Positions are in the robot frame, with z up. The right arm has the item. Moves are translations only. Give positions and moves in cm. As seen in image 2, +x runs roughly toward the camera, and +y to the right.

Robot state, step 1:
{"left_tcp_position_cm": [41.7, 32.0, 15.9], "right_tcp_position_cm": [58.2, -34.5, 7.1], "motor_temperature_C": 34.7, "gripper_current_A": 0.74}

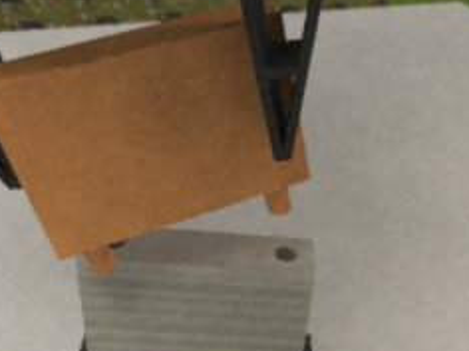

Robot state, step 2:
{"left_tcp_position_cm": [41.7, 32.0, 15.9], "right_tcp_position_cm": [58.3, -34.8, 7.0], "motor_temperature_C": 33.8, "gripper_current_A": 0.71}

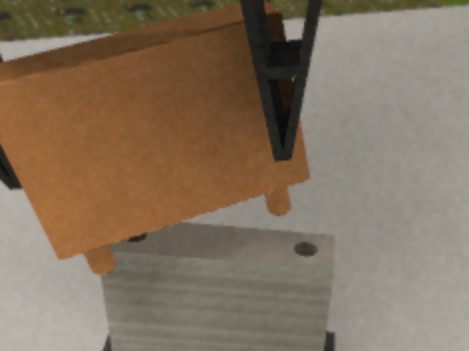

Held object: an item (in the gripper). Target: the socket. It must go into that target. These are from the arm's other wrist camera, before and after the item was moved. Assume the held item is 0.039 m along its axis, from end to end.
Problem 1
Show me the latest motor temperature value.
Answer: 33.8 C
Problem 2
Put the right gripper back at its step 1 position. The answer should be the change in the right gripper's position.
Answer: [-0.1, 0.3, 0.1]
